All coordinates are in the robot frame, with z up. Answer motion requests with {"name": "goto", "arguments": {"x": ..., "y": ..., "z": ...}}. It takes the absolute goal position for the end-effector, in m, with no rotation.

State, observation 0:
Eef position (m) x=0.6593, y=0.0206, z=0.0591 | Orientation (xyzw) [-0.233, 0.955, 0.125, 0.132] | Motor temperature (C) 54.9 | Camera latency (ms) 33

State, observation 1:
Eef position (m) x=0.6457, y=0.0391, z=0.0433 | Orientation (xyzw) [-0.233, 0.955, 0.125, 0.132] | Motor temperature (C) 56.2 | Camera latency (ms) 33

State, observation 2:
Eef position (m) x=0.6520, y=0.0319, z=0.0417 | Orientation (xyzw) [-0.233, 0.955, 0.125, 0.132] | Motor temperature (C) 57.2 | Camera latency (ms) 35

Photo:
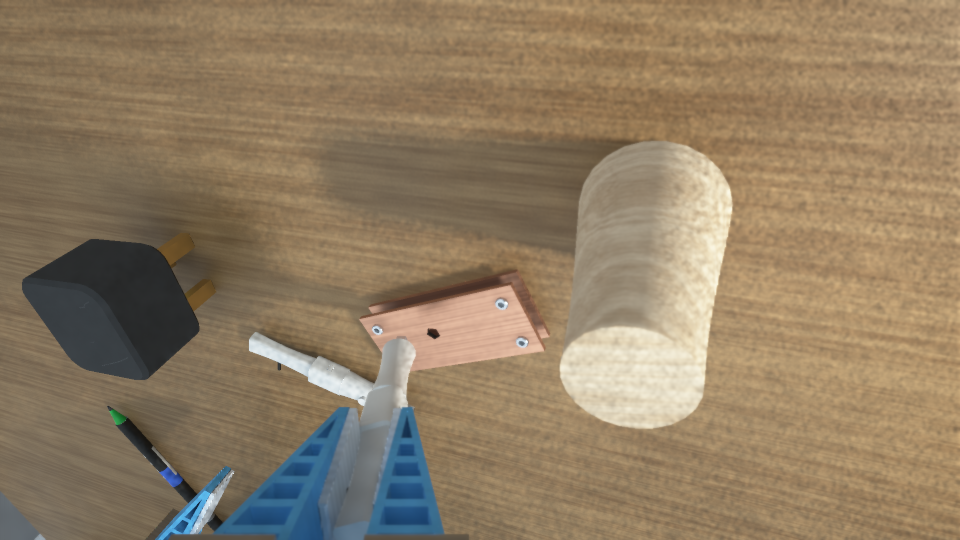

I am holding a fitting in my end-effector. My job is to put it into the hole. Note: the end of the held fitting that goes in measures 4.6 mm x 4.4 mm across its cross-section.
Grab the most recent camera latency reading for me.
35 ms

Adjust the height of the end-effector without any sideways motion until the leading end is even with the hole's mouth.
{"name": "goto", "arguments": {"x": 0.6520, "y": 0.0319, "z": 0.0329}}

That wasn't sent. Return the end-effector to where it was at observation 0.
{"name": "goto", "arguments": {"x": 0.6593, "y": 0.0206, "z": 0.0591}}

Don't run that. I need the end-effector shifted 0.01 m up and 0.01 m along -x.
{"name": "goto", "arguments": {"x": 0.6420, "y": 0.0319, "z": 0.0517}}
